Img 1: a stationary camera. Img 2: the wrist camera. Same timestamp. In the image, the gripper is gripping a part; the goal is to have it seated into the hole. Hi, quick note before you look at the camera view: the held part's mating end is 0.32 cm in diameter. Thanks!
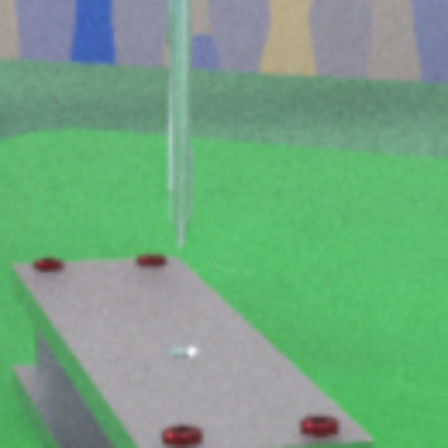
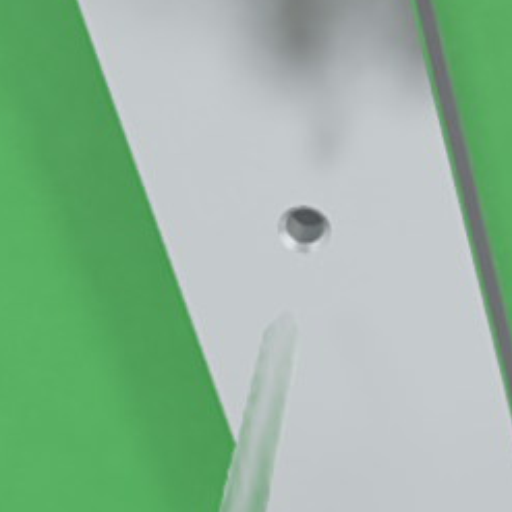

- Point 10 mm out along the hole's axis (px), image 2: [292, 280]
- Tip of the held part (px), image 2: [287, 312]
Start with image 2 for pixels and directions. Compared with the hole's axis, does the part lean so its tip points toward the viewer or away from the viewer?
Away
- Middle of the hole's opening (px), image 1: [182, 352]
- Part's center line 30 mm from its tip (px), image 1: [179, 36]
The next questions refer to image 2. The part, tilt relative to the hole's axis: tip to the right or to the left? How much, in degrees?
0°
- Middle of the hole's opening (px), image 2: [304, 229]
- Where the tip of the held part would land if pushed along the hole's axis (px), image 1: [181, 351]
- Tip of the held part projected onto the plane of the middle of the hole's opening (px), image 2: [305, 231]
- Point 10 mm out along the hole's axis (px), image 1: [182, 283]
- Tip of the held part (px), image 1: [181, 246]
